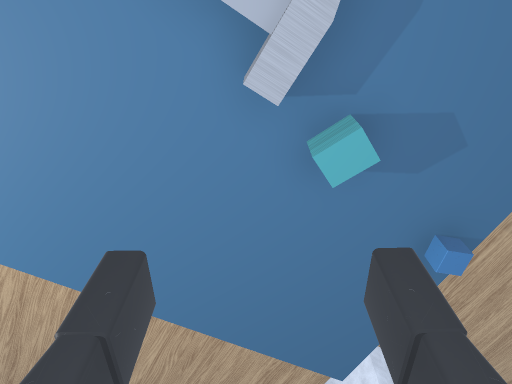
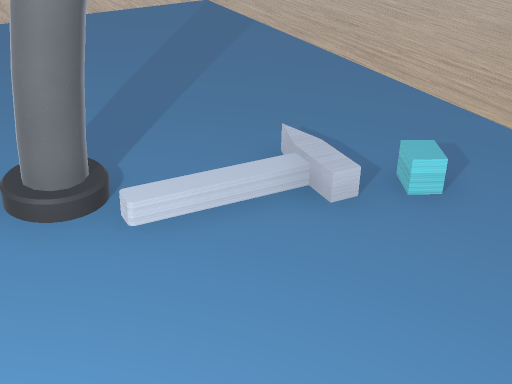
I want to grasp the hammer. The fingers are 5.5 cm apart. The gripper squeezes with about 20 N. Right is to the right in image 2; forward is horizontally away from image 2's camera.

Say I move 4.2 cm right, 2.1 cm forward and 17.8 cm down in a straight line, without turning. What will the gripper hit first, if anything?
The block
